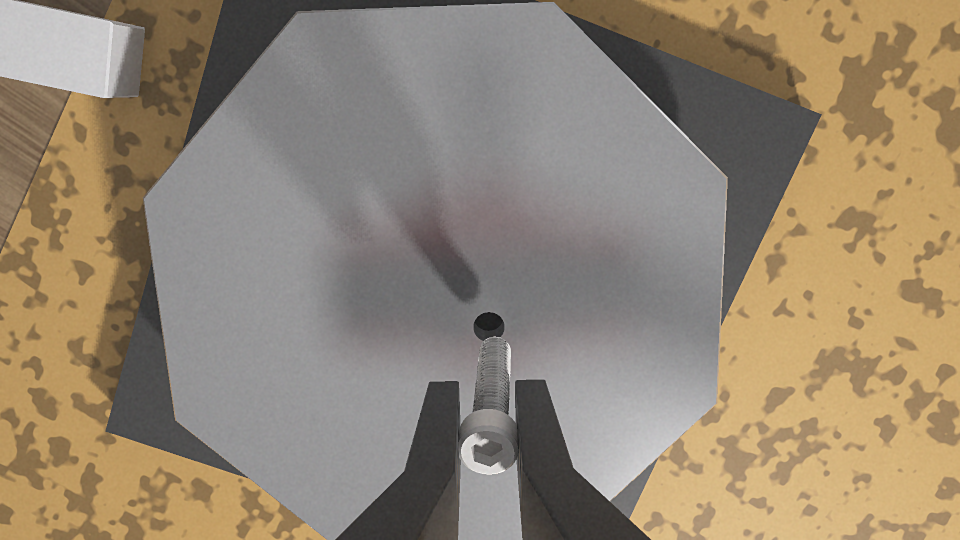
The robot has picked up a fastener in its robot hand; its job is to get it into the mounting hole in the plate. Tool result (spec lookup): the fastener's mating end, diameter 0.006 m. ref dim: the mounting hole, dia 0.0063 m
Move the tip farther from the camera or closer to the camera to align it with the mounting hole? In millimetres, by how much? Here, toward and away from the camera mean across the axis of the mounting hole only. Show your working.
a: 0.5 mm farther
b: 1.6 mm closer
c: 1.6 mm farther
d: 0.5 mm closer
Tip at x=495, y=349, mounting hole at x=489, y=327
Gap along the axis ≈ 8.6 mm
Pushed straight in, it lands at x=494, y=334
Its miss has a component of 7.6 px farther from the camera
Scale that way ≈ 4.77 px/mm
Offset = 7.6 / 4.77 = 1.6 mm
So: b
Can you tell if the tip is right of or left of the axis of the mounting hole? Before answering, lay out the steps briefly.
Tip at x=495, y=349, mounting hole at x=489, y=327
Gap along the axis ≈ 8.6 mm
Pushed straight in, it lands at x=494, y=334
Its miss has a component of 5.2 px right
Scale that way ≈ 5.02 px/mm
Offset = 5.2 / 5.02 = 1.0 mm
So: Right
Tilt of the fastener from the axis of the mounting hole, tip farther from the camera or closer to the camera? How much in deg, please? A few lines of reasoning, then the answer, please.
Tip at x=495, y=349
30 mm back along its center line: x=487, y=452
If it were straight, that would be at x=499, y=419
The difference has a component of 34.6 px farther from the camera
At about 6.11 px/mm, that's 34.6 / 6.11 = 5.7 mm
Its rear end leans asin(5.7 / 30) = 11° that way, so its tip points closer to the camera
So: 11° closer
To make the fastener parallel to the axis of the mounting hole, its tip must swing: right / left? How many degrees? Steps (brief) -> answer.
Tip at x=495, y=349
30 mm back along its center line: x=487, y=452
If it were straight, that would be at x=499, y=419
The difference has a component of 12.9 px left
At about 6.66 px/mm, that's 12.9 / 6.66 = 1.9 mm
Its rear end leans asin(1.9 / 30) = 4° that way, so its tip points right
So: 4° left
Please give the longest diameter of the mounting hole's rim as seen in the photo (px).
31
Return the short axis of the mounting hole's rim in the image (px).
30
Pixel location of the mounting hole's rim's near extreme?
x=488, y=312
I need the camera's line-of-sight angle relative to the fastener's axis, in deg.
31
